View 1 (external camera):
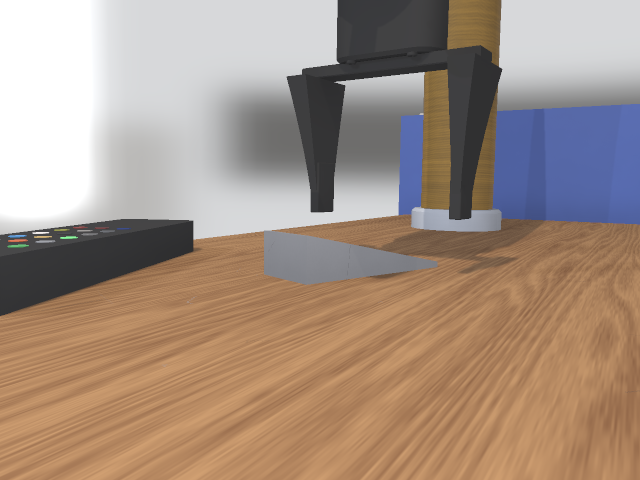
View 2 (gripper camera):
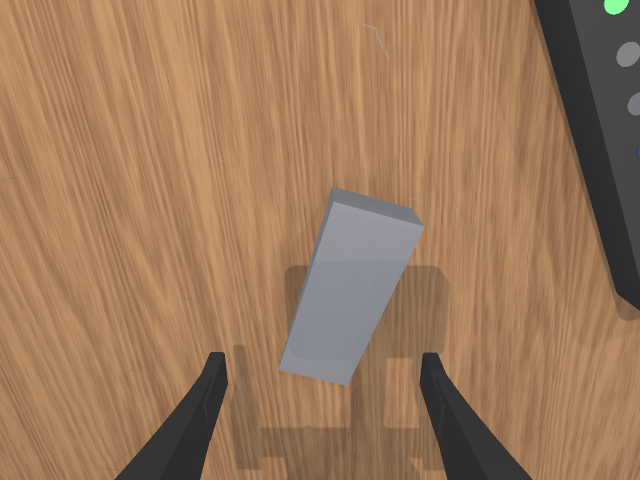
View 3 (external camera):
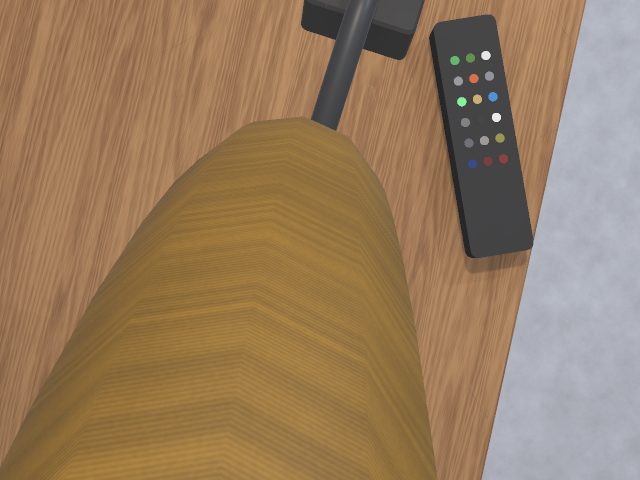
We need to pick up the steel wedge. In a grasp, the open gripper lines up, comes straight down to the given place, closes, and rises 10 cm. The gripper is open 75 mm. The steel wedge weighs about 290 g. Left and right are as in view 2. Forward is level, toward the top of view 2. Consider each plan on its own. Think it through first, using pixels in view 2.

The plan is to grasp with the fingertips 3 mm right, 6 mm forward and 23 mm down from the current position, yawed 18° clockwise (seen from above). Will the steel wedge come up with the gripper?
Open fingertips: (247, 298) and (410, 345)
Their height above the table: 5 mm
Way in: clear.
The fingers overlap it by 7 mm from their tips.
Width at the pads: 33 mm
Once gripped, the pads press on it head-on.
Weight: about 290 g
Center of mass: (348, 278), 24 mm horizontally from the middle of where it's gripped
The pads can hold that.
Answer: Yes

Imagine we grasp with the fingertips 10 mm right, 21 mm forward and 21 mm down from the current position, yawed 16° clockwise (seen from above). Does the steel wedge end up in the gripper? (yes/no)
Open fingertips: (259, 270) and (431, 316)
Their height above the table: 7 mm
Way in: clear.
The fingers overlap it by 8 mm from their tips.
Width at the pads: 32 mm
Once gripped, the pads press on it head-on.
Weight: about 290 g
Center of mass: (348, 278), 7 mm horizontally from the middle of where it's gripped
The pads can hold that.
Answer: yes

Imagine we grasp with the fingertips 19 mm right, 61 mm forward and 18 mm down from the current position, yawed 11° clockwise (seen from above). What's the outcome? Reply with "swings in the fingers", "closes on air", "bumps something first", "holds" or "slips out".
Open fingertips: (275, 185) and (472, 222)
Their height above the table: 10 mm
Way in: clear.
The fingers overlap it by 11 mm from their tips.
Width at the pads: 33 mm
Once gripped, the pads press on it head-on.
Weight: about 290 g
Center of mass: (348, 278), 32 mm horizontally from the middle of where it's gripped
The pads can hold that.
Answer: holds

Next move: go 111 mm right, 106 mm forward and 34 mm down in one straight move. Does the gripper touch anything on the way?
Path of the gripper's tip: (323, 368) to (627, 73)
Height above the table: 28 mm to -6 mm
After 52 mm, a finger hits the steel wedge at (320, 256).
Answer: Yes.

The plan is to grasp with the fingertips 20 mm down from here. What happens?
Open fingertips: (236, 337) and (410, 338)
Their height above the table: 8 mm
Way in: clear.
The fingers overlap it by 3 mm from their tips.
They meet a corner or a slope.
That's too steep for friction to hold.
Answer: It slips out of the fingers as they lift.
